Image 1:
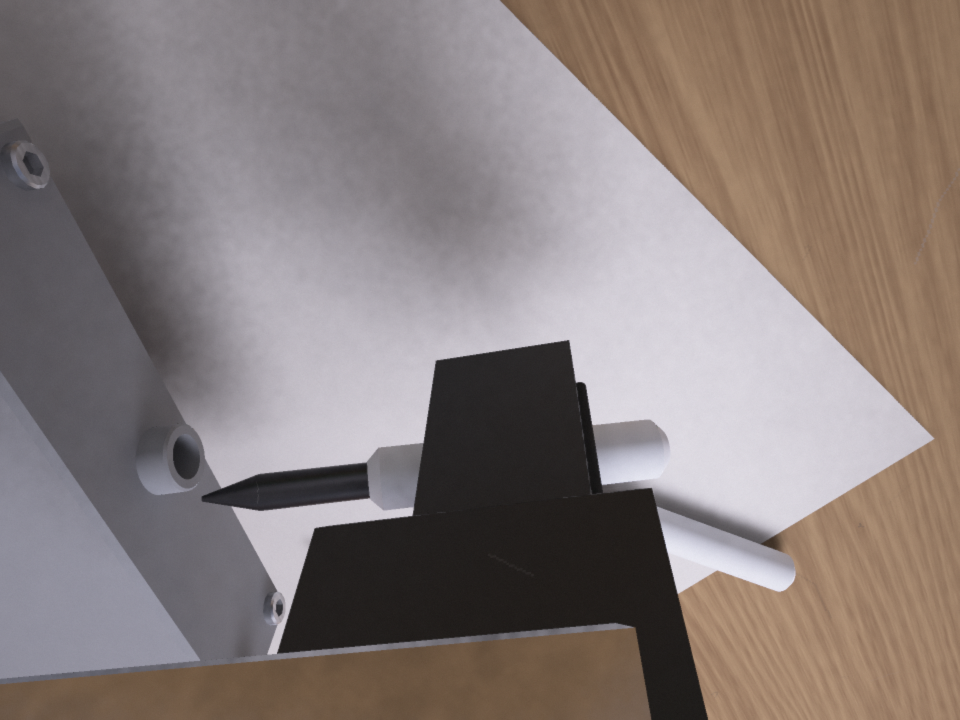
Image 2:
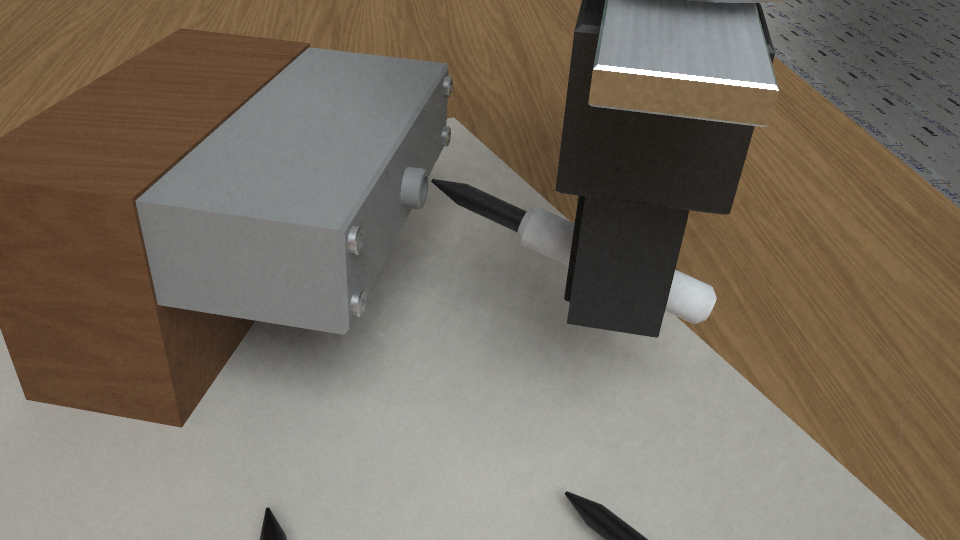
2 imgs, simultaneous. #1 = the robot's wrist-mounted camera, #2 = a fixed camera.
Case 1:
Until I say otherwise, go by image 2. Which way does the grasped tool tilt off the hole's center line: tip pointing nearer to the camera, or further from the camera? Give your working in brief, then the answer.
If it were straight, the grasped tool would be seen about 79° from end-on
It's seen about 75° from end-on
Its tail end leans 79 - 75 = 4° nearer to the camera, so its tip points further from the camera
Final answer: Further

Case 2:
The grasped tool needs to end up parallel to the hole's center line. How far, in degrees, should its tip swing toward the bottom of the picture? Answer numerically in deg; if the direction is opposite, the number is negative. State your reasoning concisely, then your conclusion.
Tip at (432, 180)
50 mm back along its center line: (607, 261)
If it were straight, that would be at (624, 206)
The difference has a component of 56.3 px toward the bottom of the picture
At about 3.97 px/mm, that's 56.3 / 3.97 = 14.2 mm
Its tail end leans asin(14.2 / 50) = 16° that way, so its tip points toward the top of the picture
Final answer: 16

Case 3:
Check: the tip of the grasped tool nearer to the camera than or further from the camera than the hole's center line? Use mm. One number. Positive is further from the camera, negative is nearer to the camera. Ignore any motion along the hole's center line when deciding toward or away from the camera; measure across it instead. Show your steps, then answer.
Image 2: tip at (432, 180), hole at (424, 189)
Image 1: tip at (202, 498), hole at (186, 456)
Let g be the gap along the axis, d the offset away from image 2's camera, and s the offset downward in image 2
s ≈ -2.7 mm
In image 2 it looks 1.7 mm out along the axis: 0.98 g + 0.2 d = 1.7
In image 1 it looks 7.0 mm across the axis (down is positive): -0.99 d - 0.12 s = 7.0
Solving: g = 3.1 mm, d = -6.7 mm
Final answer: -6.7
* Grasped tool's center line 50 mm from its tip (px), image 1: (508, 464)
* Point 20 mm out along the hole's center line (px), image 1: (301, 440)
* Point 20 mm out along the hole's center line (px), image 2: (497, 199)
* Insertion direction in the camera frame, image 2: [-0.98, -0.14, 0.12]
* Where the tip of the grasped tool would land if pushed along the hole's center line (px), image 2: (420, 178)
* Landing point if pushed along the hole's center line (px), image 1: (184, 501)
